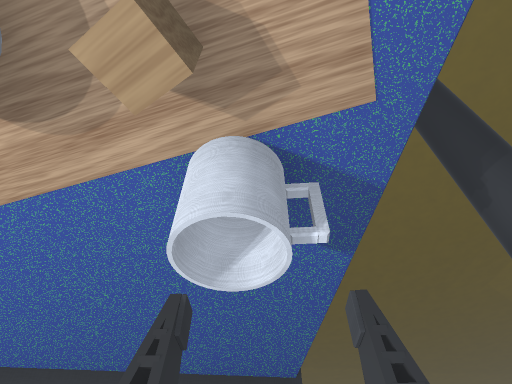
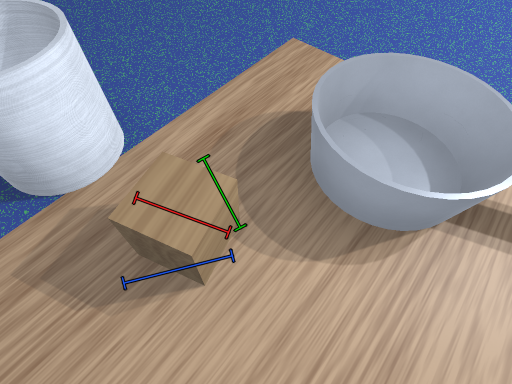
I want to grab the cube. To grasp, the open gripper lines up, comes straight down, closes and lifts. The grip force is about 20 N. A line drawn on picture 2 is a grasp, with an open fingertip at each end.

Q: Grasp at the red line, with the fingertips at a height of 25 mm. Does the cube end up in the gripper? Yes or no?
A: Yes
